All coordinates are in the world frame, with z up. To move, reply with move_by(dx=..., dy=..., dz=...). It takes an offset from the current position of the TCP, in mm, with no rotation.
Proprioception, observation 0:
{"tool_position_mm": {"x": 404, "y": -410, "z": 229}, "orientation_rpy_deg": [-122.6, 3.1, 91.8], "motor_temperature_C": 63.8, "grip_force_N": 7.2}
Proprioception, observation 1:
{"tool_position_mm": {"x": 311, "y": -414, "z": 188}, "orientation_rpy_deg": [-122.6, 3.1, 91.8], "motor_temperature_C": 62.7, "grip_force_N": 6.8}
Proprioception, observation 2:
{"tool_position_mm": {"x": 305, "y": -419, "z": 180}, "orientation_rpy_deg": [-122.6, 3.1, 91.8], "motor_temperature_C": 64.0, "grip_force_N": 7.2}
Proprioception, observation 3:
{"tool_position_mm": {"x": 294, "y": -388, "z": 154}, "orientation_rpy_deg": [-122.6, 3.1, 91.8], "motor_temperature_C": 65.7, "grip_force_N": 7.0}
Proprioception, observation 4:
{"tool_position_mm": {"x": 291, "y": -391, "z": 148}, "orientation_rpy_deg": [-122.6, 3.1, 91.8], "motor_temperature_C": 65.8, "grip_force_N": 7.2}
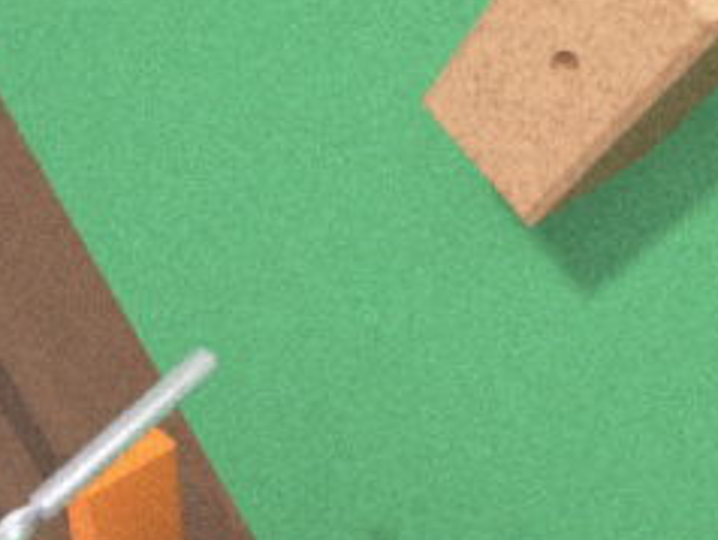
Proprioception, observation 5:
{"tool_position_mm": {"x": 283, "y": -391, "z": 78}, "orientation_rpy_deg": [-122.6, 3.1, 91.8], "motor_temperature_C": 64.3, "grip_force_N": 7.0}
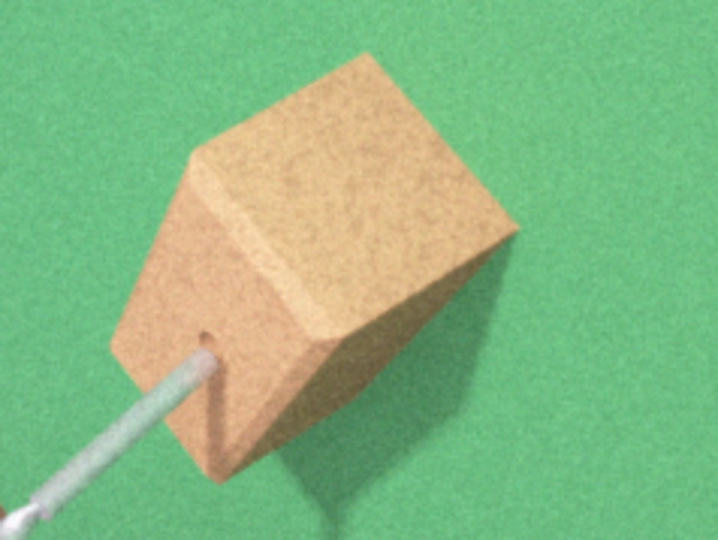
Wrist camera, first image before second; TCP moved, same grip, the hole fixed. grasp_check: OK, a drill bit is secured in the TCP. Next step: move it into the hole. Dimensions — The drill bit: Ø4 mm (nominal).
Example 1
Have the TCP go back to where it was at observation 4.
move_by(dx=8, dy=0, dz=70)

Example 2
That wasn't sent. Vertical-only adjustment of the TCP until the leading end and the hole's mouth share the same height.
move_by(dx=0, dy=0, dz=-1)

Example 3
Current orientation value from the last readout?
[-122.6, 3.1, 91.8]
